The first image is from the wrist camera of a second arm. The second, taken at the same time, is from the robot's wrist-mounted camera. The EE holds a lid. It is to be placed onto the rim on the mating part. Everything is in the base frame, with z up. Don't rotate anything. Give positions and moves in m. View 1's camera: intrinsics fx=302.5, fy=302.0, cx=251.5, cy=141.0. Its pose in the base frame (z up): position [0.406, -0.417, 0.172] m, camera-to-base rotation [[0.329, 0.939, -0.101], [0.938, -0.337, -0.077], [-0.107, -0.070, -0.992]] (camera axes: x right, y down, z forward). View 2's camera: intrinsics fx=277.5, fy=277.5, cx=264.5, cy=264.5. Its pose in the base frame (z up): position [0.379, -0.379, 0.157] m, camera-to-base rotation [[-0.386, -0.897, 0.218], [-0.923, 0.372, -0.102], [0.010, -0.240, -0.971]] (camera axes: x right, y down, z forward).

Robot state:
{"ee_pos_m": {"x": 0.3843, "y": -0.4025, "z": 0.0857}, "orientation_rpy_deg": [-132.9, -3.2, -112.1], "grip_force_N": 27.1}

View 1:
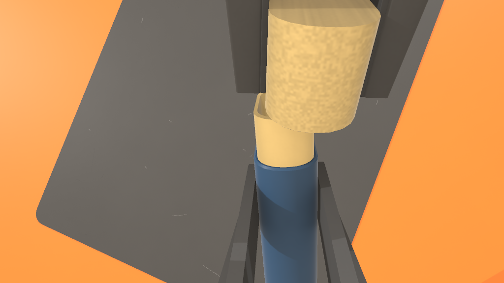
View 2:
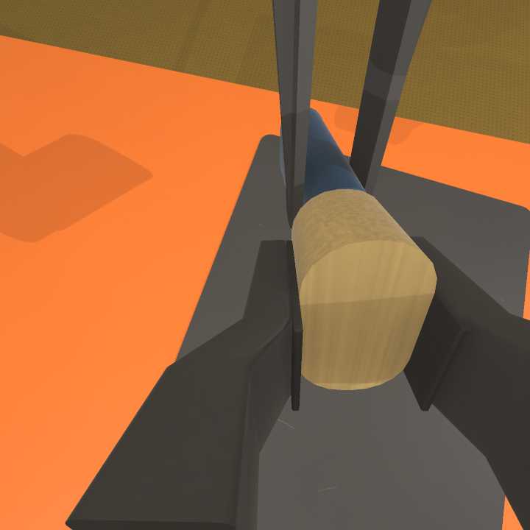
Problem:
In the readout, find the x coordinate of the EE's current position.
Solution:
0.3843
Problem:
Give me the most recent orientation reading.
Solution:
[-132.9, -3.2, -112.1]
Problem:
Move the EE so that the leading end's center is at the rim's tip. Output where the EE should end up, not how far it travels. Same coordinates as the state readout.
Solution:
{"x": 0.3823, "y": -0.4091, "z": 0.0748}
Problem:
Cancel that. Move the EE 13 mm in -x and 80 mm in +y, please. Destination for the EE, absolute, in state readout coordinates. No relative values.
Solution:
{"x": 0.3713, "y": -0.3225, "z": 0.0857}
